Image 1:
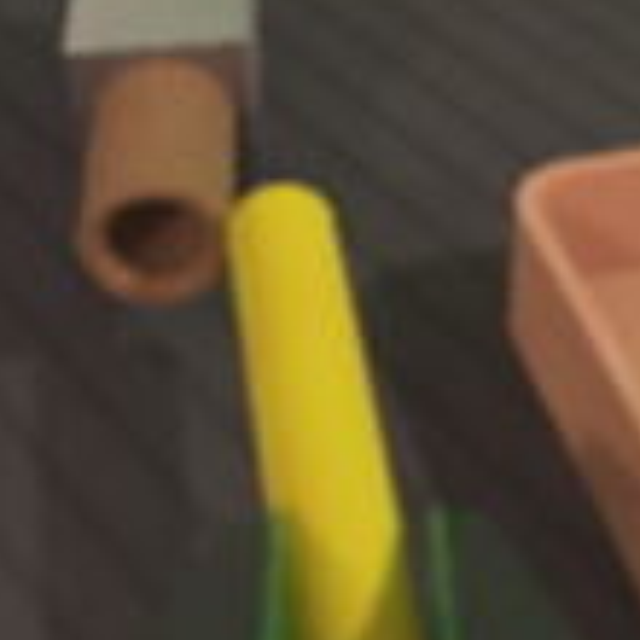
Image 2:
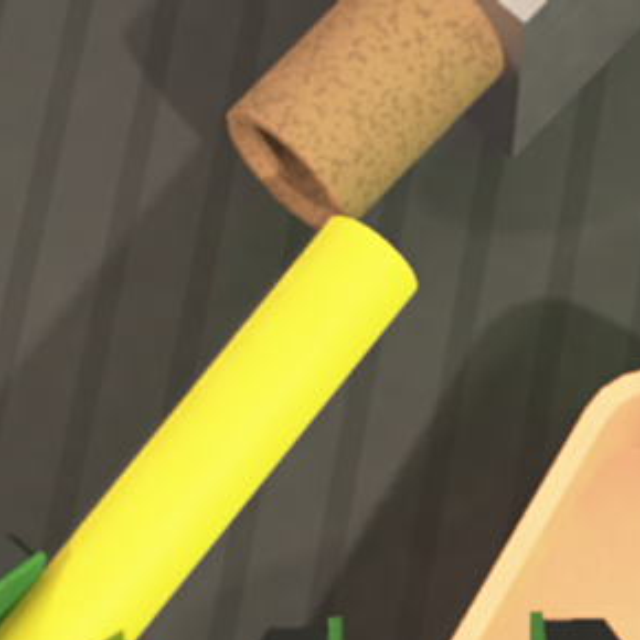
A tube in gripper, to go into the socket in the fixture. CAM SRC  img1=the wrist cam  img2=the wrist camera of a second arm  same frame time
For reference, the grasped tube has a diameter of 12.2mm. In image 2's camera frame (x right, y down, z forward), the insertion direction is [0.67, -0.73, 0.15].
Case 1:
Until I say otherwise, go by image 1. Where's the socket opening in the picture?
[155, 247]

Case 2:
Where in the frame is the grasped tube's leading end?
[279, 227]

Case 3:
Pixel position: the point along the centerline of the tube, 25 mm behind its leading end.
[306, 371]

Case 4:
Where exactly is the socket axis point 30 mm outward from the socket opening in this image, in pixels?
[146, 423]

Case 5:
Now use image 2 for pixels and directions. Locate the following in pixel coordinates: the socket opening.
[285, 174]

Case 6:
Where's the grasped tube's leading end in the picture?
[373, 255]

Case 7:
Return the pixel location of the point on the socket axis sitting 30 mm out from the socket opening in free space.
[103, 357]

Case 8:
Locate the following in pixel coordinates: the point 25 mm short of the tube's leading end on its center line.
[236, 424]

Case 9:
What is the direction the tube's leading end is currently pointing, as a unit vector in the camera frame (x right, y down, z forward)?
[0.60, -0.78, 0.16]

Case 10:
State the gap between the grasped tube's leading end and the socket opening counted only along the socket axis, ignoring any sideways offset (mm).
1.6

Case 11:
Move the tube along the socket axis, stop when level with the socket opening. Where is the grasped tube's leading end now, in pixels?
[382, 245]

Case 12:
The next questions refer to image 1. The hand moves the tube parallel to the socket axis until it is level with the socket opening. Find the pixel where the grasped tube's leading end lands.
[279, 219]

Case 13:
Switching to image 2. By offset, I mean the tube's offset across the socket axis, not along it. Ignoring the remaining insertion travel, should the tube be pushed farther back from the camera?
Yes.

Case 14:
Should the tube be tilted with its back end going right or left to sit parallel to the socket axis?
Left

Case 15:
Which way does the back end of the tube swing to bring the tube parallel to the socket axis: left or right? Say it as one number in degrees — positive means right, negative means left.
-5
